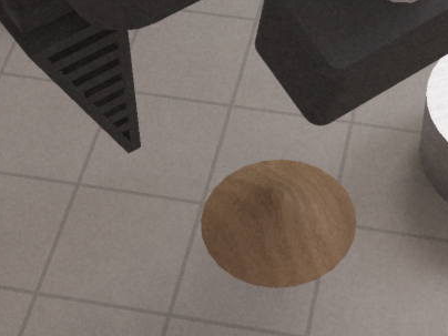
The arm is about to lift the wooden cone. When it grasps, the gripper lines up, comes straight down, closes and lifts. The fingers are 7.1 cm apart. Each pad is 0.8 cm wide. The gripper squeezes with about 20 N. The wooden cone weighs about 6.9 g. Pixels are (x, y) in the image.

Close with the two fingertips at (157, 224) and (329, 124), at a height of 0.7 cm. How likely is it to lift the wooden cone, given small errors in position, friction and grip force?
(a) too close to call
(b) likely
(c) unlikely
c
